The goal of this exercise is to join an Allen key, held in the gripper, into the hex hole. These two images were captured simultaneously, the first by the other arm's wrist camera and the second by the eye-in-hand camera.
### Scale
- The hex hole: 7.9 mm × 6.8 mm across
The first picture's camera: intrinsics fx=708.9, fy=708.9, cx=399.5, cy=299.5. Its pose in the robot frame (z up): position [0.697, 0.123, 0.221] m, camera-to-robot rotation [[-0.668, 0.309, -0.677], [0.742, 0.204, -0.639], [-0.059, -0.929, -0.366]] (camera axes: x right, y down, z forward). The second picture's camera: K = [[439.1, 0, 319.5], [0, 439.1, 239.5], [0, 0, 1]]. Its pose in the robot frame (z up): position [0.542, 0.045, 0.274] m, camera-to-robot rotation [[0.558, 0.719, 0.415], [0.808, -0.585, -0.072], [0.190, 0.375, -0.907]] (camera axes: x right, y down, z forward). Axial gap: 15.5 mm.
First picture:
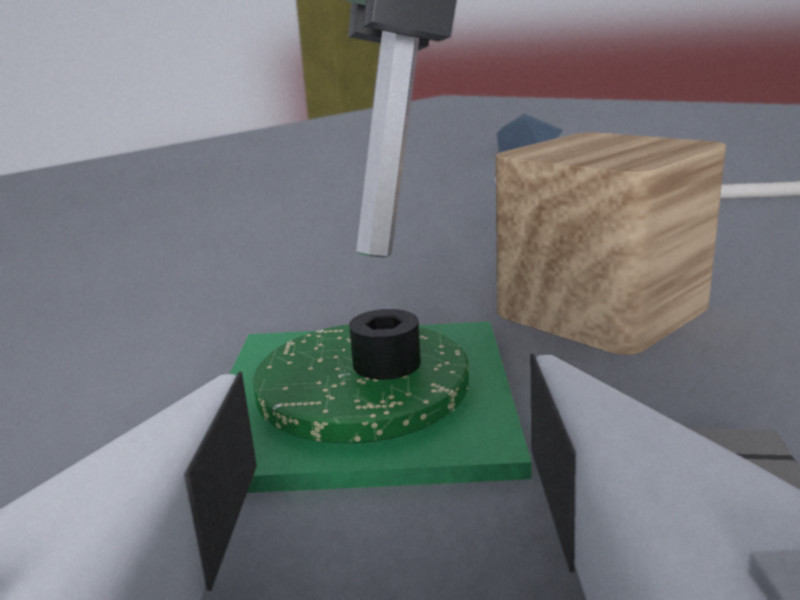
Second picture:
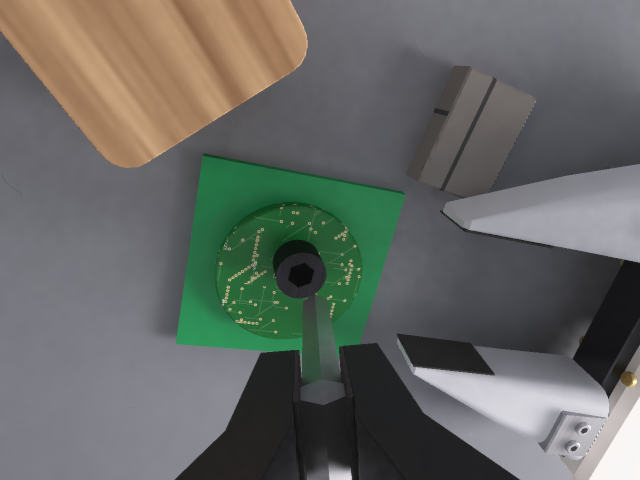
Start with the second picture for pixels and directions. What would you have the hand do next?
Tilt the Allen key's tail end 5° right and 15° away from the camera, pivoting on its tip. Twist it 16° clockwise, as seen from its tail end. Move the Allen key 1.0 mm left and 1.6 mm towards the camera. Then push it straight in.

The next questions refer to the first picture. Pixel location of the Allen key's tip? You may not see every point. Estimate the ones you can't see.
(373, 255)

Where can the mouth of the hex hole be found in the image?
(383, 322)

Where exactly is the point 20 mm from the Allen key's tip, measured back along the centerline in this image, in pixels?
(386, 154)

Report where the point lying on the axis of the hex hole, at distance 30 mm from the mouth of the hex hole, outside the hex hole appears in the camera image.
(373, 181)

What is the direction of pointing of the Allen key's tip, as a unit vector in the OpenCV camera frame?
[-0.13, 0.98, 0.17]

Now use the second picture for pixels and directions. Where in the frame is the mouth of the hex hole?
(301, 276)

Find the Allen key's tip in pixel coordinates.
(315, 306)

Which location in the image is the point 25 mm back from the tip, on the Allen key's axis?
(318, 345)

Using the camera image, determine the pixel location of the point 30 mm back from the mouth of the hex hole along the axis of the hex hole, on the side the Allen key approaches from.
(321, 335)

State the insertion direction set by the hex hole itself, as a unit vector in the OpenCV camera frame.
[-0.19, -0.38, 0.91]

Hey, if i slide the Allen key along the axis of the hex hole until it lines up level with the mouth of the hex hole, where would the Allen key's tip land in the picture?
(306, 279)

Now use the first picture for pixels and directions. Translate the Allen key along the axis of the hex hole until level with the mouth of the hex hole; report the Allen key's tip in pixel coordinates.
(379, 325)
